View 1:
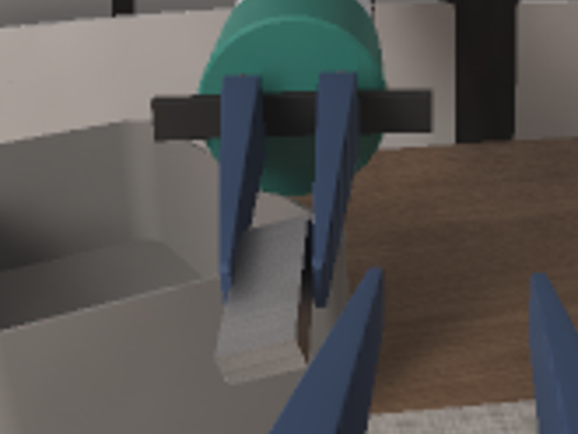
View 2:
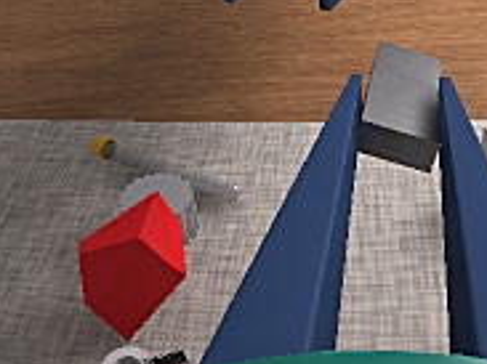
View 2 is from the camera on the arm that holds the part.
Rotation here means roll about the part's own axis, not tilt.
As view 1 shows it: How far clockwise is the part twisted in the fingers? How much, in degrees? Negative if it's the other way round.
-16
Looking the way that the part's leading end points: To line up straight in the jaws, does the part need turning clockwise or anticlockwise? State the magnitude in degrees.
16 degrees anticlockwise
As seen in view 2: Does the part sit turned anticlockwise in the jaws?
No
